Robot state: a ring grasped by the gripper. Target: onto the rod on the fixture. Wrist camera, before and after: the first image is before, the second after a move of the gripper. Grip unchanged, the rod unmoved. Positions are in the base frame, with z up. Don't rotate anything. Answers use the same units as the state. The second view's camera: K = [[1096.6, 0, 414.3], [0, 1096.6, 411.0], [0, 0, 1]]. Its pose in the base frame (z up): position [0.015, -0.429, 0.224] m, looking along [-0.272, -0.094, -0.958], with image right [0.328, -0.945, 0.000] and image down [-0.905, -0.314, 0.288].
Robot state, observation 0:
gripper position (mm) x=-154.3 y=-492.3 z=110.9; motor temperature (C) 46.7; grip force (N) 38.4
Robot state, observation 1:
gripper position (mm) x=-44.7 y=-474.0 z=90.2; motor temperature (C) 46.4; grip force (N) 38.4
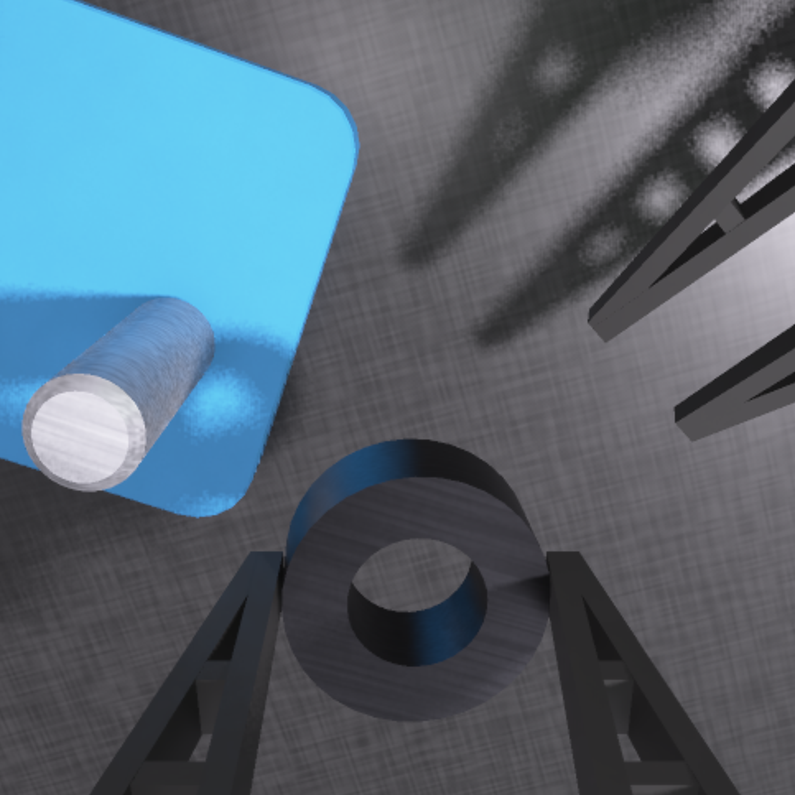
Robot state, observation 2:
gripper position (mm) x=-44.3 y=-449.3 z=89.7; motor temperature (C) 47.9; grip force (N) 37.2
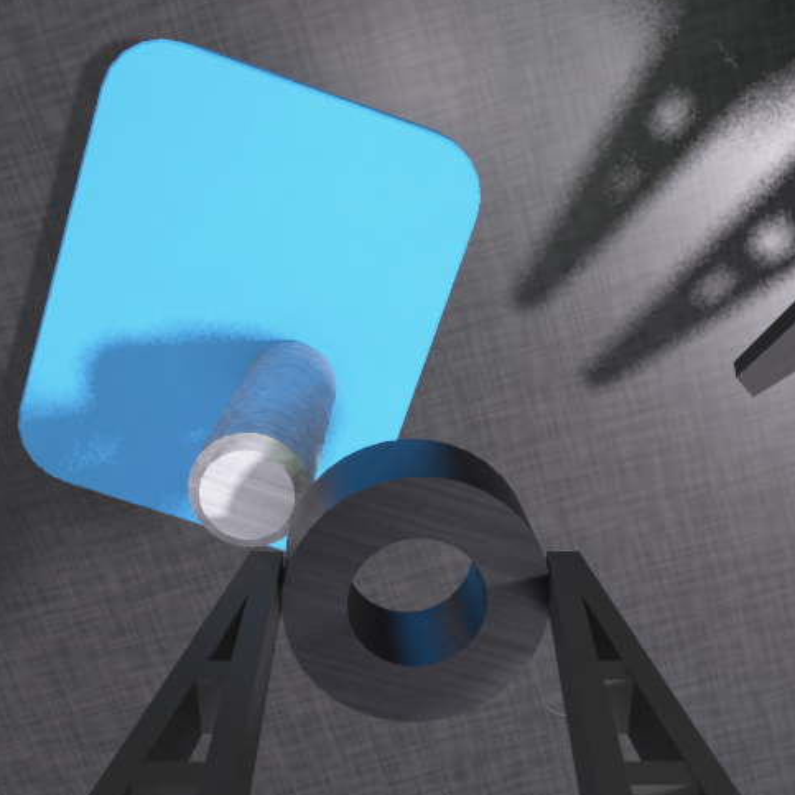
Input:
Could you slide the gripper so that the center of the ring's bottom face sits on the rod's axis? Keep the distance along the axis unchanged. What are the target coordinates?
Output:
x=-44.9 y=-425.1 z=89.7

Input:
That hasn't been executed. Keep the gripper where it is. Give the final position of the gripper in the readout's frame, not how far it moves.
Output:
x=-44.3 y=-449.3 z=89.7

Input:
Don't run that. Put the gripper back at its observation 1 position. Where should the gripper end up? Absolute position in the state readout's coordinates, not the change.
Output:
x=-44.7 y=-474.0 z=90.2
